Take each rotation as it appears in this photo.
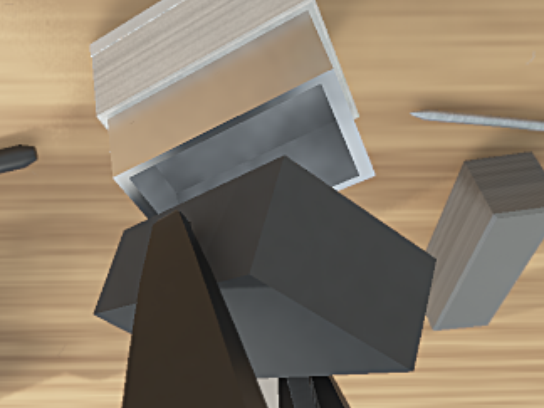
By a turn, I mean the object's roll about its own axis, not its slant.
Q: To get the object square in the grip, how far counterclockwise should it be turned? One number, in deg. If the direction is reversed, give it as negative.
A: -20.2
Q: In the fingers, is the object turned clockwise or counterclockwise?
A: Counterclockwise
